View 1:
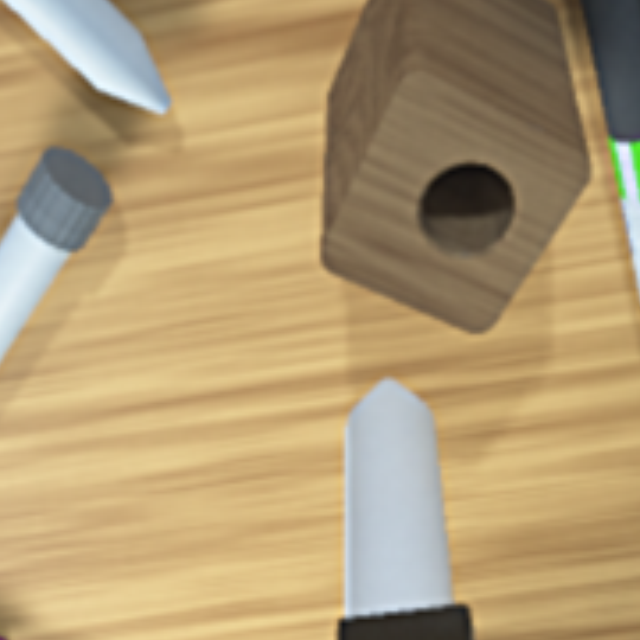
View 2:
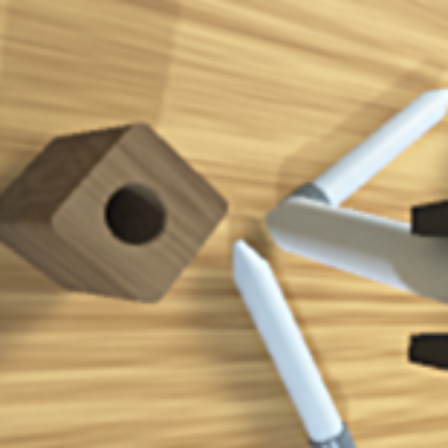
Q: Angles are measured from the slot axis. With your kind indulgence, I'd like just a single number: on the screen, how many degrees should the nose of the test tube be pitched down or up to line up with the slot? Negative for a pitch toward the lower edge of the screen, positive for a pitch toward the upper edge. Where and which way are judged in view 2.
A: -8.1°

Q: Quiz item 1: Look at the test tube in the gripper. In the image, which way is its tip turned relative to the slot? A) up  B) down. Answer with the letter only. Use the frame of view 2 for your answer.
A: A

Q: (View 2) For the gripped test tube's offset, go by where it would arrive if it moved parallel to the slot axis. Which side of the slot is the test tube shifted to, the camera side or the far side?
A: The far side, 13.3 mm.

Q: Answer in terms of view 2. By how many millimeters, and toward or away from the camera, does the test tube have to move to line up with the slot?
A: 13.3 mm toward the camera.

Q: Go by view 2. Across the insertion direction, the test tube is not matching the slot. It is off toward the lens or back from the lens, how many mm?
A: Back from the lens, 13.3 mm.

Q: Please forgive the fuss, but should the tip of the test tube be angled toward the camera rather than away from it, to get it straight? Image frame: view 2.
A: Yes

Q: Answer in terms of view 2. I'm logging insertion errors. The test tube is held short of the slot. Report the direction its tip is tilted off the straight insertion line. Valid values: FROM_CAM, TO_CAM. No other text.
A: FROM_CAM
